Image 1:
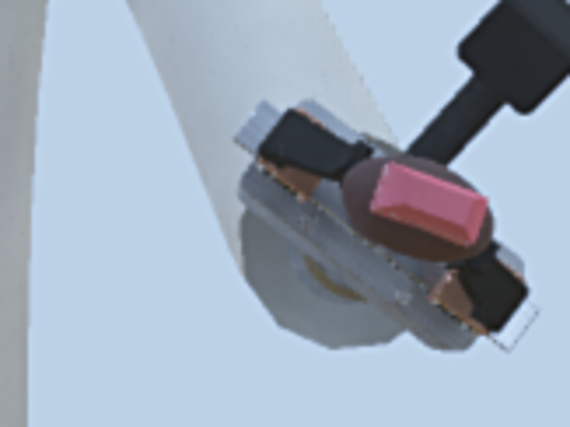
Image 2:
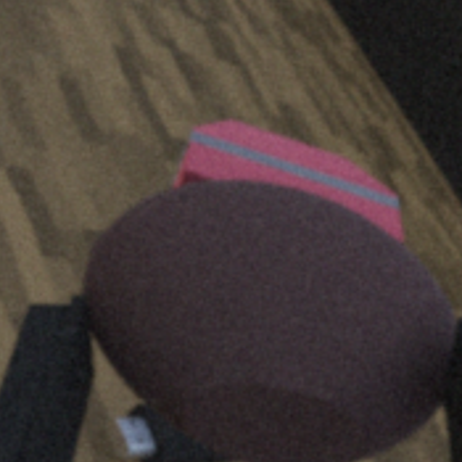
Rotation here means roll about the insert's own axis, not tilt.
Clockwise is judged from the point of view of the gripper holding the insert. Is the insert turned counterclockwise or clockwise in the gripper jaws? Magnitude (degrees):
Clockwise, 18°
